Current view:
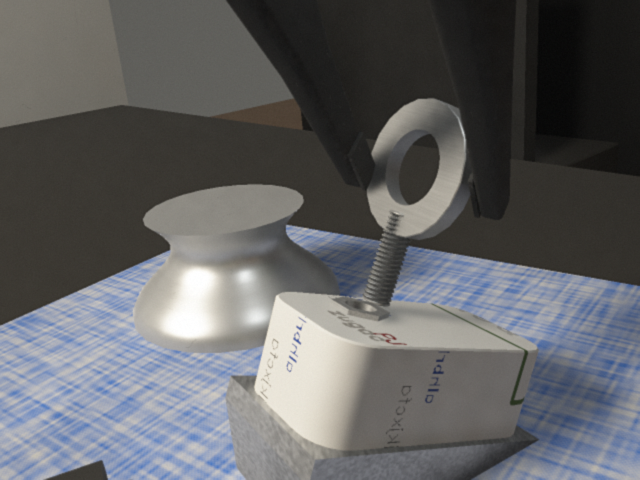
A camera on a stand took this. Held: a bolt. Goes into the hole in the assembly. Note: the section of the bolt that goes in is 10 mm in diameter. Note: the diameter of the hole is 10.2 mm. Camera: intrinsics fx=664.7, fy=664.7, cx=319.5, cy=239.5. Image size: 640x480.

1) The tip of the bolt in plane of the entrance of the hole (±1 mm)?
yes
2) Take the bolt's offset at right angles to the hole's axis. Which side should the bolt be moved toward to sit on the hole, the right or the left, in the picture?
left
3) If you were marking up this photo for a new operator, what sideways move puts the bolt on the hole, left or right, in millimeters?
Left, 4.4 mm
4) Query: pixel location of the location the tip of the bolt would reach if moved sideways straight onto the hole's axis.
(361, 304)
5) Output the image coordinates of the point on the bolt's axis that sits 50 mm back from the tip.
(422, 156)
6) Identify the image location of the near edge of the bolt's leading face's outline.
(375, 304)
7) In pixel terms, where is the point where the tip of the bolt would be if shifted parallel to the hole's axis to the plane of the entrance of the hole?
(375, 302)
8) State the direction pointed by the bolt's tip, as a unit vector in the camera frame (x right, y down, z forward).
[-0.28, 0.94, 0.16]
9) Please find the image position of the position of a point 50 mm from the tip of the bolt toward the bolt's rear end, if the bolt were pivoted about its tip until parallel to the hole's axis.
(414, 154)
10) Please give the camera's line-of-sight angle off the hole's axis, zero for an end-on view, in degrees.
77.0°
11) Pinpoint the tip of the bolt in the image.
(375, 301)
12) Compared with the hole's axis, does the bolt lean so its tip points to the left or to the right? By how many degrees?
left, 2.9°
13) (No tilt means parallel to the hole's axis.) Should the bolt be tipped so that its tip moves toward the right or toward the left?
Its tip should move toward the right.
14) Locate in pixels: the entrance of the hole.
(360, 305)
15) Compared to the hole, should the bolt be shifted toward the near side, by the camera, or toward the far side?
Toward the near side, 10.8 mm.
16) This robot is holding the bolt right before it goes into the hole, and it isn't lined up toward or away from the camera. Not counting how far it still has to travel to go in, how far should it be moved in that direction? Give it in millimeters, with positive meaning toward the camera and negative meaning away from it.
+10.8 mm
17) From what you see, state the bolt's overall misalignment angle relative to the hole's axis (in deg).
3.1°
